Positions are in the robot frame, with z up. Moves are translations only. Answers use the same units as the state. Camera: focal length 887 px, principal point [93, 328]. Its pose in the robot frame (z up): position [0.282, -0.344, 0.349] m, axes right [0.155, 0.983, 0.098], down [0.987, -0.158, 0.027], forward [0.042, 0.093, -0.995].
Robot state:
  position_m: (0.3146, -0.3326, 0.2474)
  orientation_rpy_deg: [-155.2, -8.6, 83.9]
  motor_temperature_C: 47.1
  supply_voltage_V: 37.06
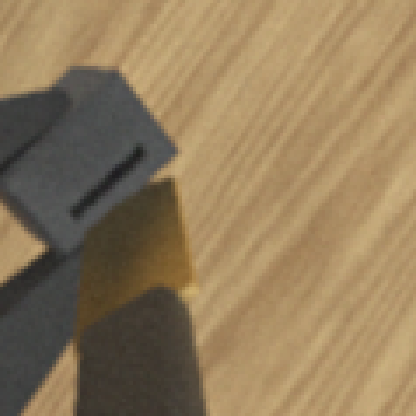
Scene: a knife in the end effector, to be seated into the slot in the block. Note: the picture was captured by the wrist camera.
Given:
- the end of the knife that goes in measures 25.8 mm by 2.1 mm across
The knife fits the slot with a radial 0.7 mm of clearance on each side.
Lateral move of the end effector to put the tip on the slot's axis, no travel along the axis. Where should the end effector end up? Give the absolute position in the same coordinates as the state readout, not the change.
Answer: (0.3143, -0.3305, 0.2471)
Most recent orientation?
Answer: [-155.2, -8.6, 83.9]
